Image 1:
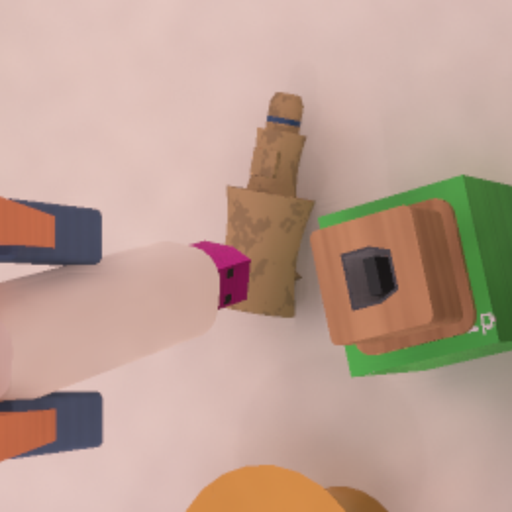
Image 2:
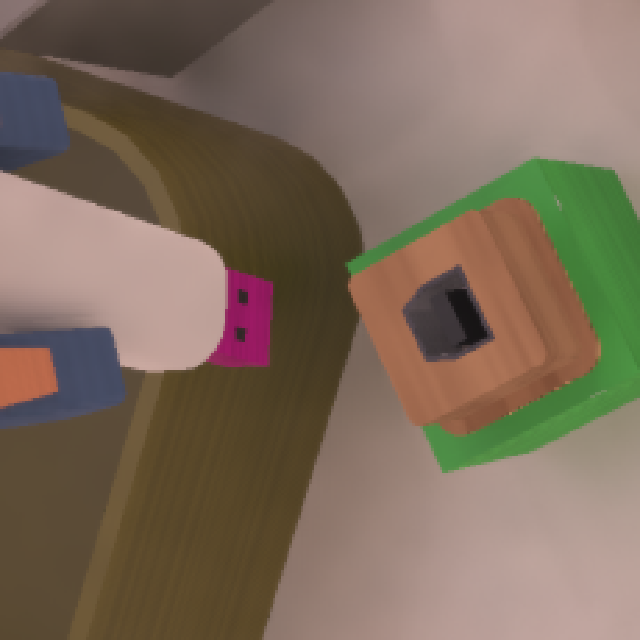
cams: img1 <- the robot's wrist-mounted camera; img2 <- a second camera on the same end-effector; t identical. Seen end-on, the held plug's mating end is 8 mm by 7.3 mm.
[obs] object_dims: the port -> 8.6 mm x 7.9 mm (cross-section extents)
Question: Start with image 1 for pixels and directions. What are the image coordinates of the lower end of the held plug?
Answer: (226,274)
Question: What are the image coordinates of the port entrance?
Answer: (370,276)
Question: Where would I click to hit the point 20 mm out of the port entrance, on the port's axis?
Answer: (314,273)
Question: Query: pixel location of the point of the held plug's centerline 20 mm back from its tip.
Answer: (146,299)
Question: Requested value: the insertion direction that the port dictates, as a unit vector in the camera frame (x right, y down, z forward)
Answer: [0.46, 0.00, 0.89]
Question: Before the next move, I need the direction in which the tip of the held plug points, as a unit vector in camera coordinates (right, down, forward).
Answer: [0.44, -0.18, 0.88]
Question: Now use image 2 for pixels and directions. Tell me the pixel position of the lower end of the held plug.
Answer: (238,325)
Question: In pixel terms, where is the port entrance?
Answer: (445,318)
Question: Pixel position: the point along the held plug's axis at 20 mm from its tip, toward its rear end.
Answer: (123,292)
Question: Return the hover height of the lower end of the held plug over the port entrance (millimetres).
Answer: 49
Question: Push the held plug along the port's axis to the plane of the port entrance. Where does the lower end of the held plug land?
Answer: (430,315)
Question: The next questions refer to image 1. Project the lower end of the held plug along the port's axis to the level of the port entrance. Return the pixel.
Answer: (379,280)
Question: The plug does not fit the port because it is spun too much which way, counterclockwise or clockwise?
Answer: clockwise
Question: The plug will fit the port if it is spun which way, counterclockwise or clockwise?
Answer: counterclockwise
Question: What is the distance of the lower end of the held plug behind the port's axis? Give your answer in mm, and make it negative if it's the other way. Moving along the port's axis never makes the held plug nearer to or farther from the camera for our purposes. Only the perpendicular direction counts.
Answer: -2
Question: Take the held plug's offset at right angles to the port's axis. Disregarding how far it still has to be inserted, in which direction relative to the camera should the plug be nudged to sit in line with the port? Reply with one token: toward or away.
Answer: away
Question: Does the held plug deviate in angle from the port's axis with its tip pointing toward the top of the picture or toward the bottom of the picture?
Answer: Up
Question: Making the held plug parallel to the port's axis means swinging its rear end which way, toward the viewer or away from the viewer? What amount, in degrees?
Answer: 1° away
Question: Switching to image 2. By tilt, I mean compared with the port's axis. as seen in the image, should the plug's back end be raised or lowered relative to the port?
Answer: it should be lowered.
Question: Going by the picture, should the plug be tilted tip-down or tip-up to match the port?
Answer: tip-up
